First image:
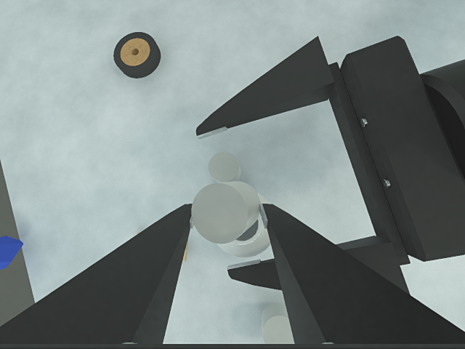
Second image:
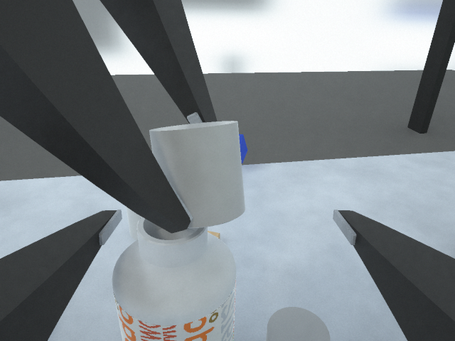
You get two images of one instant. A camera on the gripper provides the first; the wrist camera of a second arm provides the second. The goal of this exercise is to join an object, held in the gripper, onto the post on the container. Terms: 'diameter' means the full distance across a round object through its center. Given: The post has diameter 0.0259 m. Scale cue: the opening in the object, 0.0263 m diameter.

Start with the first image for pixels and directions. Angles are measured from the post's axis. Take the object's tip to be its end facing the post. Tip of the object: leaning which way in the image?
Right

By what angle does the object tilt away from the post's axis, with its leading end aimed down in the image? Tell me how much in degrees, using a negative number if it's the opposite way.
-9.9

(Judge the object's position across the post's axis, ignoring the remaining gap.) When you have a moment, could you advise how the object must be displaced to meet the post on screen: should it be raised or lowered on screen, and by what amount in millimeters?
Lowered, 11 mm

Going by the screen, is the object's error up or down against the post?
The error is up on the screen.
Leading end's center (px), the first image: (237, 205)
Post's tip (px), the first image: (241, 223)
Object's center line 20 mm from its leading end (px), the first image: (226, 210)
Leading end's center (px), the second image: (203, 212)
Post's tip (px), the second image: (172, 221)
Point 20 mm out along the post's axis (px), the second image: (169, 173)
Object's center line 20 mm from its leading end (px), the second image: (197, 158)
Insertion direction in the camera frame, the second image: [-0.02, 0.89, 0.45]
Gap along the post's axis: 4 mm
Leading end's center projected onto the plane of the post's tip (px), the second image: (204, 222)
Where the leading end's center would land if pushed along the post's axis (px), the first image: (237, 205)

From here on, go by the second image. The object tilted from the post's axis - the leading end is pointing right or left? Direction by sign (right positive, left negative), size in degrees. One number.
4.5
